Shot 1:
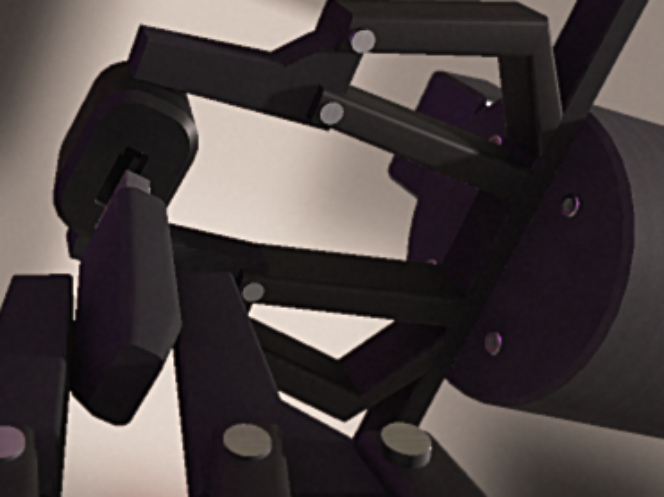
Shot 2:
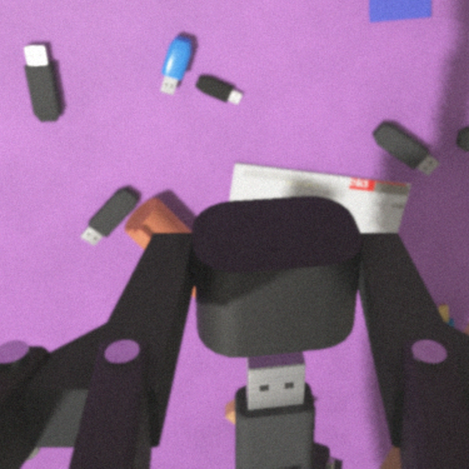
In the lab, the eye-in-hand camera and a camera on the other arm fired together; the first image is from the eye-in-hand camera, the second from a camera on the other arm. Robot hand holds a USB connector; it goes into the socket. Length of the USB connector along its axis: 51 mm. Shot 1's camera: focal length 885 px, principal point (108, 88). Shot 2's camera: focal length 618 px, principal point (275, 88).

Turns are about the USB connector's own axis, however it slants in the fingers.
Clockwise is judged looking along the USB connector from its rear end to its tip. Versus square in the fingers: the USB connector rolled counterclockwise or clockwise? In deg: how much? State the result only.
Clockwise, 27°
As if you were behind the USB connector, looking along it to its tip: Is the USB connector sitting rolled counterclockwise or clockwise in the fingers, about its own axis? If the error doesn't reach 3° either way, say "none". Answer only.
Clockwise
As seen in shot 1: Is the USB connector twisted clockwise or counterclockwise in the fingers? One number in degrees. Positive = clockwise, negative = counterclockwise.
+27
